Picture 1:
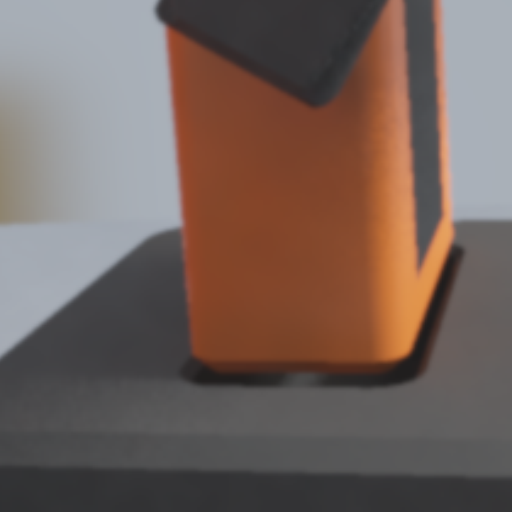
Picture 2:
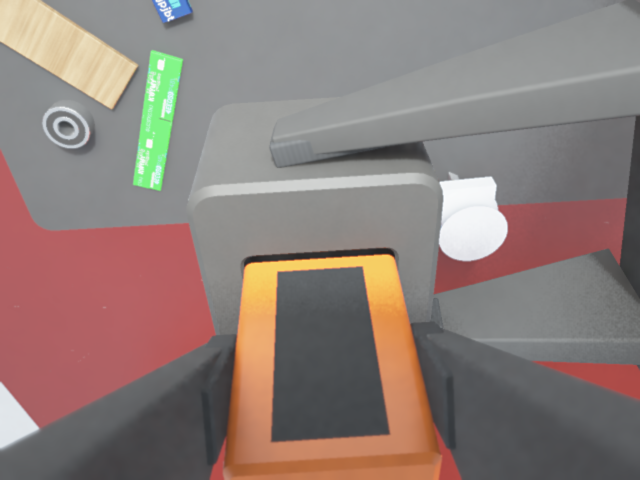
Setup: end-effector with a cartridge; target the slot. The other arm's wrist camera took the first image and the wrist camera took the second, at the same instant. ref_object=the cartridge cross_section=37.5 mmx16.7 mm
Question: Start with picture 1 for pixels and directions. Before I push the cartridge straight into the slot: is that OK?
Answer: Yes. It's lined up and straight, so slide it straight in.
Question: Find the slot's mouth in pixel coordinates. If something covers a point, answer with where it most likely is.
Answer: (339, 302)
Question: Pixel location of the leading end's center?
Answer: (339, 301)
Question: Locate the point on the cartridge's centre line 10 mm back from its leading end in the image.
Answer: (332, 190)
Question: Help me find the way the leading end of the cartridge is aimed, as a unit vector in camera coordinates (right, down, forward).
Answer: [0.06, 0.98, 0.20]
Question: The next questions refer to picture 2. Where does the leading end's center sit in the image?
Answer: (320, 280)
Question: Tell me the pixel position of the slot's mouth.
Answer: (320, 280)
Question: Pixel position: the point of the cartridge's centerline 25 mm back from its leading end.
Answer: (325, 356)
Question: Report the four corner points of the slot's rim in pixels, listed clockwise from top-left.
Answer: (242, 258), (395, 249), (393, 300), (250, 308)
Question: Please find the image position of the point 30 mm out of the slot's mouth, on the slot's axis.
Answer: (326, 373)
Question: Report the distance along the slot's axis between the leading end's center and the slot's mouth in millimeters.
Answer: 0 mm
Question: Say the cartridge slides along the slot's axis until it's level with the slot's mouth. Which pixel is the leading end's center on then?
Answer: (320, 280)
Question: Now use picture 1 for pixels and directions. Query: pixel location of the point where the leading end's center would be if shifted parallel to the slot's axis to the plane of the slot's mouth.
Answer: (339, 302)
